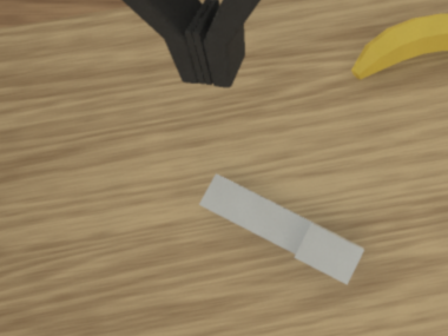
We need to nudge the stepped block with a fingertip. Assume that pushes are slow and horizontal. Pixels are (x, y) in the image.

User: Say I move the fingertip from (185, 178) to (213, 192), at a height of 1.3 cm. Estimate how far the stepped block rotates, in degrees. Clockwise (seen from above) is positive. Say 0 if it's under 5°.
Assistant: 0
